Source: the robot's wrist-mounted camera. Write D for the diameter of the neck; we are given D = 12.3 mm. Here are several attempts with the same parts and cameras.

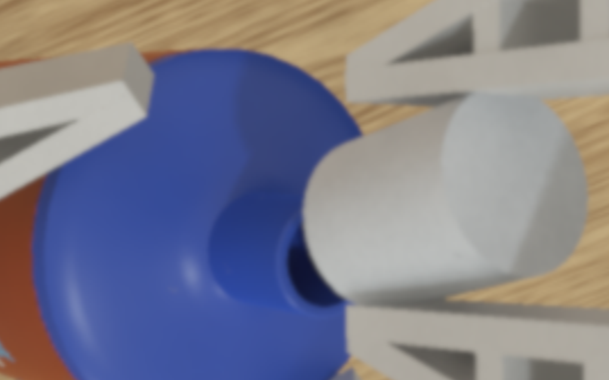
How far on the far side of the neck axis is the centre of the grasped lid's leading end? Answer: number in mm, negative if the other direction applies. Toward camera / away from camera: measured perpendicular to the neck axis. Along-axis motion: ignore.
-2
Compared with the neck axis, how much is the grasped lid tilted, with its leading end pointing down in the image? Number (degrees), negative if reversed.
+14.5
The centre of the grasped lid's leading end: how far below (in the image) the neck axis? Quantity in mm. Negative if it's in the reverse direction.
-4
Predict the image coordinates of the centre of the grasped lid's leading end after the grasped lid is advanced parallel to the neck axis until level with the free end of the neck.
(319, 219)
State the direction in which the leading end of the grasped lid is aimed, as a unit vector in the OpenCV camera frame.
[-0.64, 0.22, 0.73]

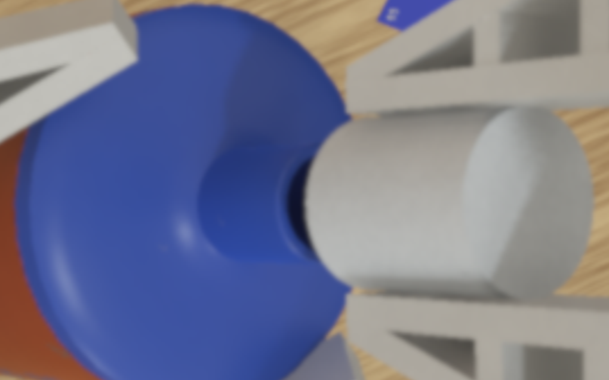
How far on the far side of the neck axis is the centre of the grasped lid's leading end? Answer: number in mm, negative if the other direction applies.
0
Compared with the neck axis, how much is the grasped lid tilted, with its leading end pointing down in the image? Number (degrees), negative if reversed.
0.0
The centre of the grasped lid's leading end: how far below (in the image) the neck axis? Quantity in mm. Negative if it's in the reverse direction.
0
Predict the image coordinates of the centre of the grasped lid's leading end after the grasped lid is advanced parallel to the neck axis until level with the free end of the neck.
(326, 203)
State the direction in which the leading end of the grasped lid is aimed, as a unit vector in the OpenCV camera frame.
[-0.71, 0.03, 0.70]

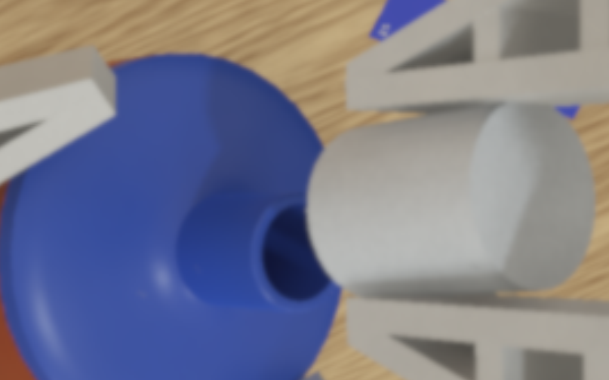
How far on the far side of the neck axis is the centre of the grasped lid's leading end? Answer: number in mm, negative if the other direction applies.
-1
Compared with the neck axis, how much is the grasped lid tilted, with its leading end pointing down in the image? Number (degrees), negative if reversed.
+4.6
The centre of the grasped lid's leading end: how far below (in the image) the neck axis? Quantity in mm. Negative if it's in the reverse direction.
-4
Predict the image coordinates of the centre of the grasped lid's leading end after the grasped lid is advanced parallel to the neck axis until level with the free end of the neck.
(297, 212)
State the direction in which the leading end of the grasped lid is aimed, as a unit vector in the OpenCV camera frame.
[-0.73, 0.10, 0.67]
